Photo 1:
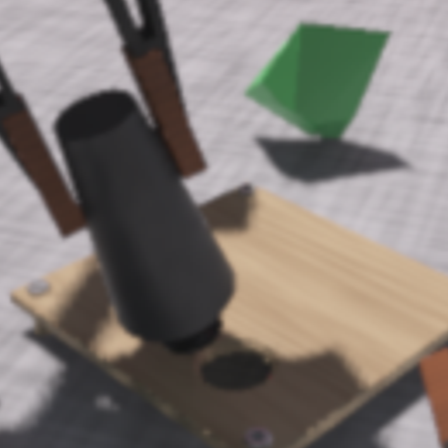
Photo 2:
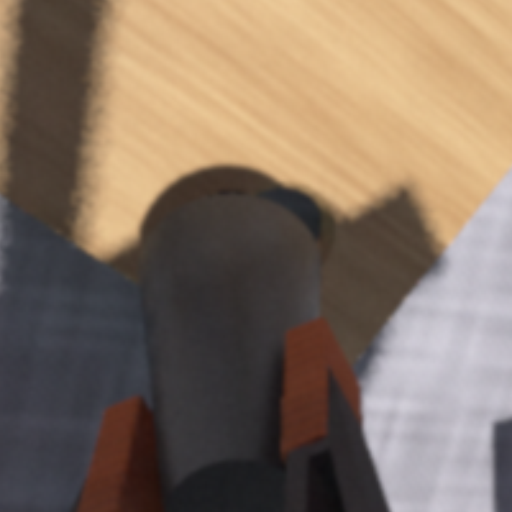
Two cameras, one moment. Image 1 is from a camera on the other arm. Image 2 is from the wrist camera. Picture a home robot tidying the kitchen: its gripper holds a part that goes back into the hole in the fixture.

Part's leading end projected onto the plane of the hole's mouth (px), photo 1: (194, 348)
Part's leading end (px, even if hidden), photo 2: (228, 229)

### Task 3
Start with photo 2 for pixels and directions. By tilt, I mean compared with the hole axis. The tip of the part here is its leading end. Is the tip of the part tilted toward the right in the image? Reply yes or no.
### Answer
yes
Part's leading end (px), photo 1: (193, 331)
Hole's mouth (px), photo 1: (236, 363)
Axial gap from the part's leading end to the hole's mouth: 5.1 mm
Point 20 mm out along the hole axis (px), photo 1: (234, 292)
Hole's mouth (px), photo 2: (281, 236)

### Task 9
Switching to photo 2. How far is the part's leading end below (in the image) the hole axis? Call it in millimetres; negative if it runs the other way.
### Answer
-4.8

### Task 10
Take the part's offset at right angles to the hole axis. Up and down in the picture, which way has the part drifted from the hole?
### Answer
Up

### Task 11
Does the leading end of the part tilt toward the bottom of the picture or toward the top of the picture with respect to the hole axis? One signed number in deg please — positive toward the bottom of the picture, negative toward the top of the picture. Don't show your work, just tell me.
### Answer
-10

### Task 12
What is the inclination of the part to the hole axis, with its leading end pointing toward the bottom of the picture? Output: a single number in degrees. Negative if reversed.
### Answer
-10
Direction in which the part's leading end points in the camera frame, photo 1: [0.23, 0.76, 0.61]
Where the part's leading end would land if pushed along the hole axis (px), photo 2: (220, 217)
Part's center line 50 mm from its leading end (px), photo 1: (118, 167)
